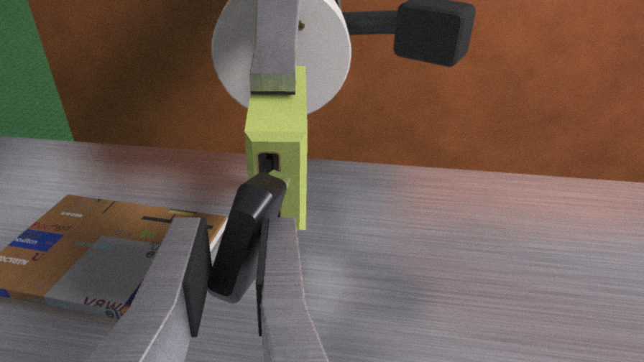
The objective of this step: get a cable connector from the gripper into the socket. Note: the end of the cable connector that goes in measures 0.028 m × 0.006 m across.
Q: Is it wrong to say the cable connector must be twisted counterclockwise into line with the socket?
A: No
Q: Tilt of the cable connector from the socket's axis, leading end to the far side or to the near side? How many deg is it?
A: Far side, 24 deg
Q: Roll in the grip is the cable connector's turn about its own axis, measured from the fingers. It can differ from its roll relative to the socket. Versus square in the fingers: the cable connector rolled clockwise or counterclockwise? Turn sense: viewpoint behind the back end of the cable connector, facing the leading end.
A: Clockwise
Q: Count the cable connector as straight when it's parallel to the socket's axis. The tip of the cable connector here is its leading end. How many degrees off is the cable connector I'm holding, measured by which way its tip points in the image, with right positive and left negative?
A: 14°
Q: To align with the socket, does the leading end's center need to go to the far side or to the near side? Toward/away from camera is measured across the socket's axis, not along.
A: Far side
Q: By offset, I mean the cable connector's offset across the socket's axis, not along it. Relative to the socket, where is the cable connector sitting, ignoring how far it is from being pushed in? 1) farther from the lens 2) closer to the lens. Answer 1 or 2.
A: 2
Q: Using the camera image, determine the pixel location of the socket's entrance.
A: (269, 188)
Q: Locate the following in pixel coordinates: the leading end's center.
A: (266, 216)
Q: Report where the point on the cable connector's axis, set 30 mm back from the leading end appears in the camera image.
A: (232, 252)
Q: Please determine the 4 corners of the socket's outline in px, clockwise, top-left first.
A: (257, 153), (278, 153), (280, 220), (261, 220)
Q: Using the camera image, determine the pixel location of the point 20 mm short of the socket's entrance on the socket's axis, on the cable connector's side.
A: (266, 229)
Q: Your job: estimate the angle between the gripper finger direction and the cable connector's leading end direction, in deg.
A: 23 deg
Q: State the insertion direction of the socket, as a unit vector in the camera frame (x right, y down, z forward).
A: [-0.03, -0.61, 0.79]
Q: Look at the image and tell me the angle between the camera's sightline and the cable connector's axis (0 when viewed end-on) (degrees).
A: 22 deg
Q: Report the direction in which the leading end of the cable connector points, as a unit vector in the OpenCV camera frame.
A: [0.16, -0.21, 0.96]
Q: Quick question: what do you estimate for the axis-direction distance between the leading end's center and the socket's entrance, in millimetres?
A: 21.6 mm
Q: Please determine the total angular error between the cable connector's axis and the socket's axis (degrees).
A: 28 deg
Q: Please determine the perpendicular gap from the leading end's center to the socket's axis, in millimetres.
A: 6.8 mm
